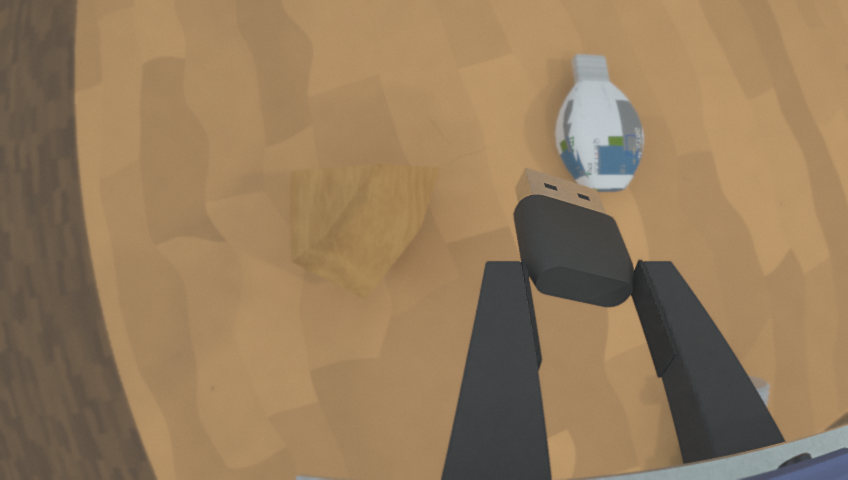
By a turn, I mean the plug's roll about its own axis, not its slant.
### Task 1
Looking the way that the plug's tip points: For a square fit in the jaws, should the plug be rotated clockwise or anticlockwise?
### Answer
Anticlockwise
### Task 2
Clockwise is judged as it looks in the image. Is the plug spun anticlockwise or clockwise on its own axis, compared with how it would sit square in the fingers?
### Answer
Clockwise
